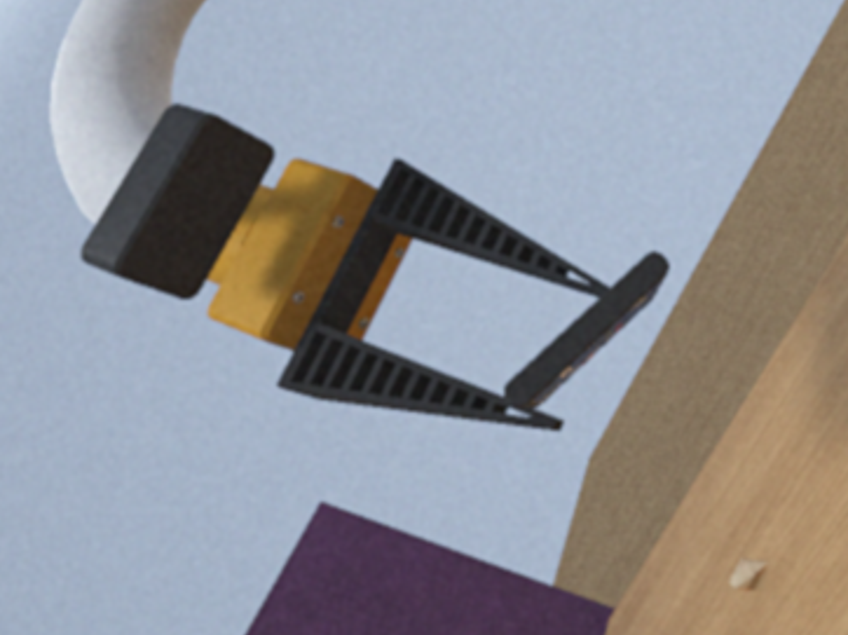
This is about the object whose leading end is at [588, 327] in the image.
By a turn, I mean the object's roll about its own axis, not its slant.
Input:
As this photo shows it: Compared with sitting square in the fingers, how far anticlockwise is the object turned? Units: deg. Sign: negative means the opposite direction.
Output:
-25
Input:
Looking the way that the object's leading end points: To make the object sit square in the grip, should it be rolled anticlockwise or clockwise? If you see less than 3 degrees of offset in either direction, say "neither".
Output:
Clockwise
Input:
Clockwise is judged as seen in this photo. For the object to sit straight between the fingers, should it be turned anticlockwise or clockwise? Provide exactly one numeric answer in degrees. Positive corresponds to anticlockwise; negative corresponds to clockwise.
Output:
+25
